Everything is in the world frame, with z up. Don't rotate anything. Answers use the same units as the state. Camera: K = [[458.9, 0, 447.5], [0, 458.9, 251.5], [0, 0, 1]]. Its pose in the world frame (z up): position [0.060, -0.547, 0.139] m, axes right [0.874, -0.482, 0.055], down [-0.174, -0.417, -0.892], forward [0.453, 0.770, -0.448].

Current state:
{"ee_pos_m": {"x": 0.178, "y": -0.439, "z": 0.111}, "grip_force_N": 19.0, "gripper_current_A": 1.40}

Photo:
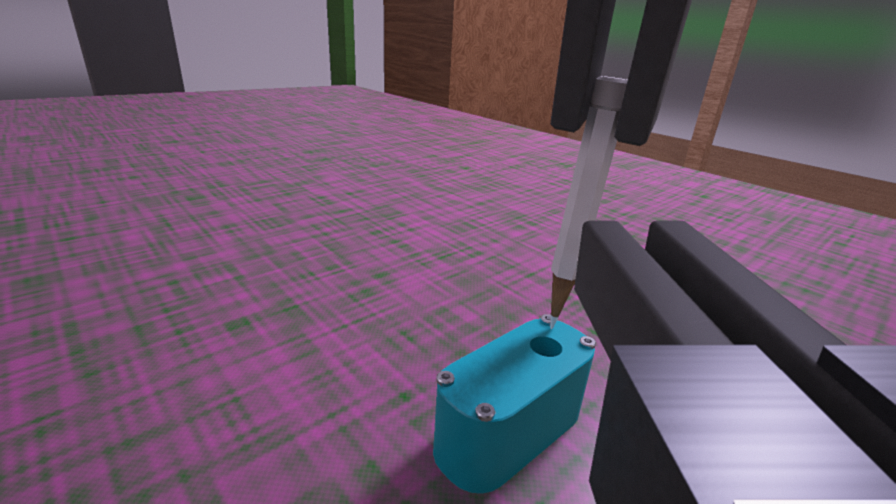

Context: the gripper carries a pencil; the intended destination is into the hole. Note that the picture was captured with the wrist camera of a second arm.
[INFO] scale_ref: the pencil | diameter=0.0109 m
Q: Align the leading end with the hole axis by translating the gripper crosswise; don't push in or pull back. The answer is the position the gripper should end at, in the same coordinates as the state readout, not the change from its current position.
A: {"x": 0.169, "y": -0.447, "z": 0.111}
